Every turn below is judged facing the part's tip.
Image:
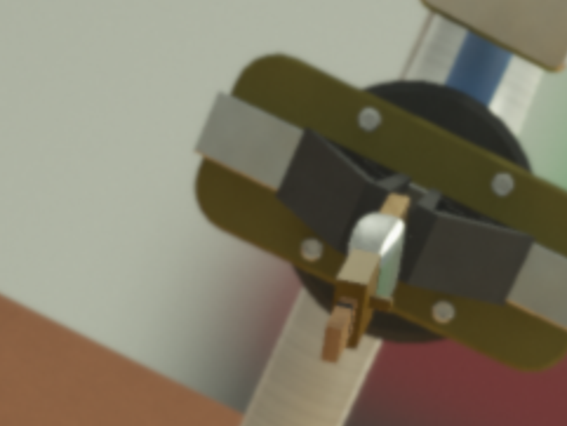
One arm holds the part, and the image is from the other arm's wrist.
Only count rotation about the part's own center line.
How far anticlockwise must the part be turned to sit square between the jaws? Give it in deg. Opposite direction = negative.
-14
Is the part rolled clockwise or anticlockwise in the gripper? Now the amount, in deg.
14° anticlockwise
